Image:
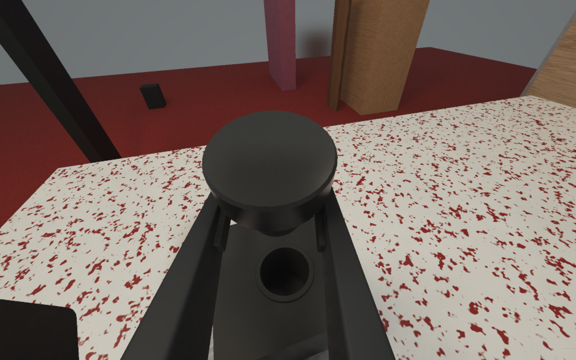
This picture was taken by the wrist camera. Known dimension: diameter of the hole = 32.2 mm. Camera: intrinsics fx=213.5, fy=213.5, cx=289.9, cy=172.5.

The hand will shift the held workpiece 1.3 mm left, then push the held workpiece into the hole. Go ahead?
No. That move goes the wrong way. Swing the held workpiece's top 13° to the far side, pivoting on its leading end. Shift the held workpiece 1.3 mm right. Then guide it straight in.
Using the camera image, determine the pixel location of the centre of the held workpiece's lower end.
(276,210)
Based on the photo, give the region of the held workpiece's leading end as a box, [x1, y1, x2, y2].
[249, 188, 303, 236]
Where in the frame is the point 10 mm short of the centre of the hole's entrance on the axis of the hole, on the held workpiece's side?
(283,261)
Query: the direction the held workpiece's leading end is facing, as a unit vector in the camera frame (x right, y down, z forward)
[0.00, 0.61, 0.79]
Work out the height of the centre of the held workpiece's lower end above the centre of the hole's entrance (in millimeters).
57.6
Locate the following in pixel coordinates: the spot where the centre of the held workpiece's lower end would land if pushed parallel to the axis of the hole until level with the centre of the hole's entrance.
(282,269)
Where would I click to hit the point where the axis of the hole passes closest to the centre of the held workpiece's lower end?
(279,210)
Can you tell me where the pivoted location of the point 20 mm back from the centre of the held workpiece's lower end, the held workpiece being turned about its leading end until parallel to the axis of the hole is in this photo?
(273,179)
